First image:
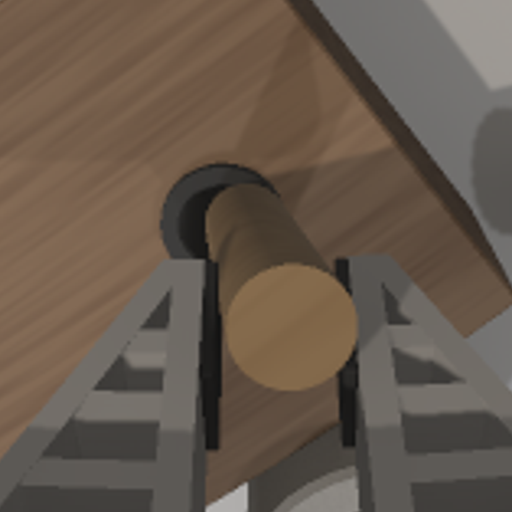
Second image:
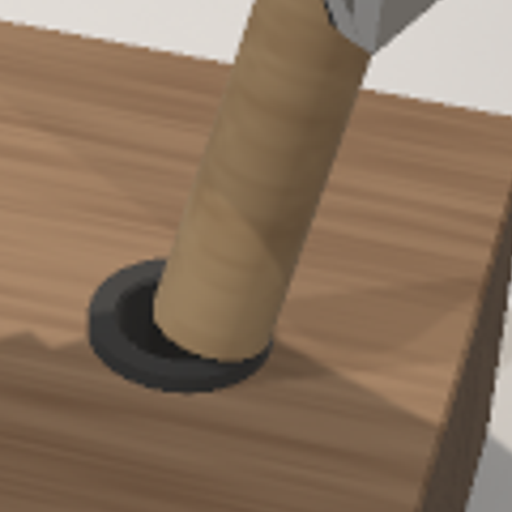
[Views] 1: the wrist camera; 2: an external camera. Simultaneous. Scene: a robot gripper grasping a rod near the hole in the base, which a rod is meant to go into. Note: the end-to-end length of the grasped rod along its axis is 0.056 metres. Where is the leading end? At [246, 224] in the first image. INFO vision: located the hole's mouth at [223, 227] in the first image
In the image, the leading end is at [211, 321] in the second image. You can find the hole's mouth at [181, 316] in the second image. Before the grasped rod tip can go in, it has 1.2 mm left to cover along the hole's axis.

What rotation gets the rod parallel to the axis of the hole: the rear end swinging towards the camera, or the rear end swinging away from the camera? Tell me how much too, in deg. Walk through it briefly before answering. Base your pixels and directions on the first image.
Leading end at [246, 224]
50 mm back along its center line: [284, 310]
If it were straight, that would be at [238, 414]
The difference has a component of 101.4 px towards the camera
At about 10.42 px/mm, that's 101.4 / 10.42 = 9.7 mm
Its rear end leans asin(9.7 / 50) = 11° that way, so its leading end points away from the camera
Answer: Away, 11 degrees

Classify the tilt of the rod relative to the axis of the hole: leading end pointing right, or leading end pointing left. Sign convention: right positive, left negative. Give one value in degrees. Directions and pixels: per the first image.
-4

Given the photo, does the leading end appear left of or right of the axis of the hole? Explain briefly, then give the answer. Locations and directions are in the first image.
Leading end at [246, 224], hole at [223, 227]
Gap along the axis ≈ 1.2 mm
Pushed straight in, it lands at [246, 221]
Its miss has a component of 23.4 px right
Scale that way ≈ 7.95 px/mm
Offset = 23.4 / 7.95 = 2.9 mm
Answer: Right
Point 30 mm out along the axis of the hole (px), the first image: [213, 323]
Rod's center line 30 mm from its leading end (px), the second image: [309, 37]
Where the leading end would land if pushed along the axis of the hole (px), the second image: [210, 332]

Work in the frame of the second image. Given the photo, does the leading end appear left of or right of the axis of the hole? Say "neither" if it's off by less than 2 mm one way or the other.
Right

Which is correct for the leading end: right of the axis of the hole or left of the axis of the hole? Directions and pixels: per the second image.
Right

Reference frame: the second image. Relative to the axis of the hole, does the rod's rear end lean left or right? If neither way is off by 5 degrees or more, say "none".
Right

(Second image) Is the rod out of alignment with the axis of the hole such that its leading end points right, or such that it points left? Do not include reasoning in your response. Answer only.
Left
